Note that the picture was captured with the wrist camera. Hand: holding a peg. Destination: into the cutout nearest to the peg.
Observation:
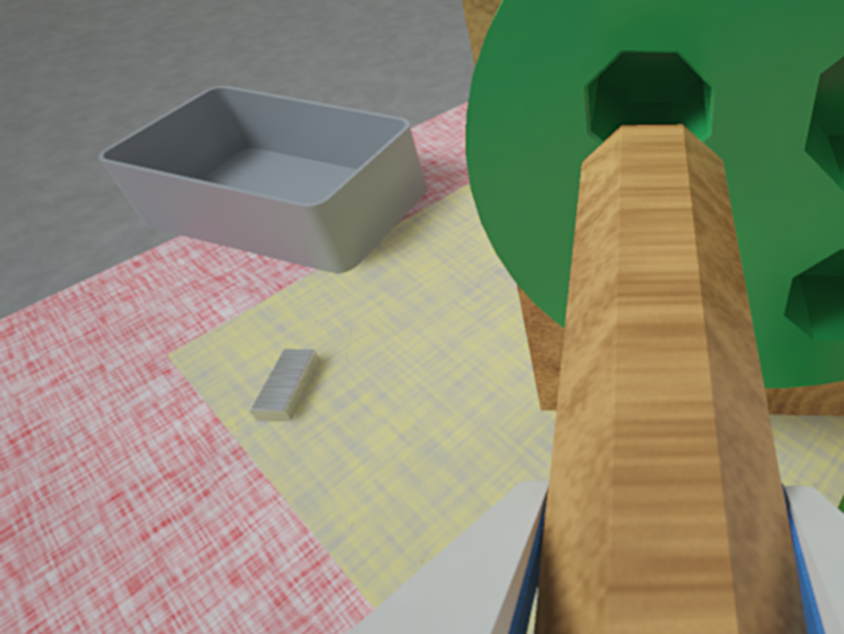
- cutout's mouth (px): (649, 111)
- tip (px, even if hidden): (652, 182)
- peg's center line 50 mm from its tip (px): (658, 336)
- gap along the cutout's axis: 34 mm
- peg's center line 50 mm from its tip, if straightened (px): (649, 336)
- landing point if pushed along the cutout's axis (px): (653, 113)
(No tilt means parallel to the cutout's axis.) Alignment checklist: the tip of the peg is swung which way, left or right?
left
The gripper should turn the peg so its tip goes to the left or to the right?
So the tip goes to the right.
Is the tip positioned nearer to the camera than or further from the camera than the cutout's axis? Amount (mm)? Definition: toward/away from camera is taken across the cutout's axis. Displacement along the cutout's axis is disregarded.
0 mm
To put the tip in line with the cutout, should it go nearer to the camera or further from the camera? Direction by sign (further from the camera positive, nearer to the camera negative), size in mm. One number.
0
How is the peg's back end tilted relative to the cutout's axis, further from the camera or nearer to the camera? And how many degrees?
0 degrees
